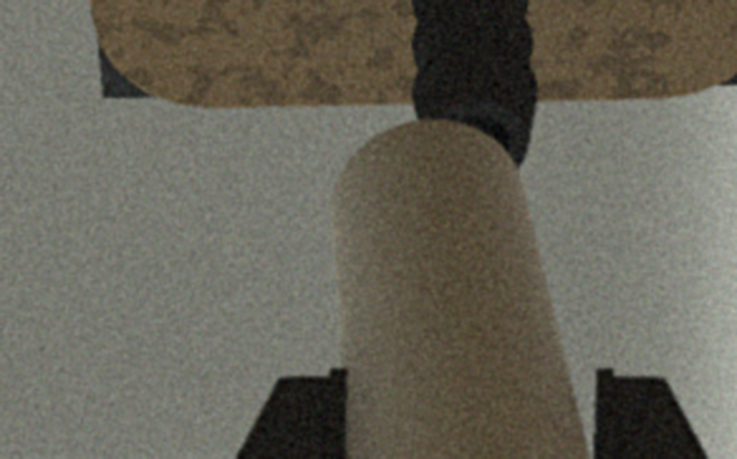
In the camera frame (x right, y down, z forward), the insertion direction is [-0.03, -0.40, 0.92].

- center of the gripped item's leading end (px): (427, 204)
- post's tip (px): (477, 143)
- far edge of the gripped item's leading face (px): (431, 289)
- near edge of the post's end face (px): (476, 100)
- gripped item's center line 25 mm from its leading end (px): (462, 424)
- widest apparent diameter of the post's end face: 103 px
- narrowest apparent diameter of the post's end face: 84 px
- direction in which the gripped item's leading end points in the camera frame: [-0.10, -0.28, 0.95]
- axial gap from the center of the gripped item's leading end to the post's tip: 11.0 mm
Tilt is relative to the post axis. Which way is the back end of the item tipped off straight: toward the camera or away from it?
The back end is tipped toward the camera.
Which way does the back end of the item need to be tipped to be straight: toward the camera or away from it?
The back end needs to be tipped away from the camera.
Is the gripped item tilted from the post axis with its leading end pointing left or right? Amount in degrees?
left, 4°
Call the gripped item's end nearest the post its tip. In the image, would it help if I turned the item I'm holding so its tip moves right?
Yes
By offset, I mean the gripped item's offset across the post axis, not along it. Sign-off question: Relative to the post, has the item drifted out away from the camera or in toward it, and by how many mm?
In toward the camera, 2.8 mm
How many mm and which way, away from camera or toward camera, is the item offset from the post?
2.8 mm toward the camera.
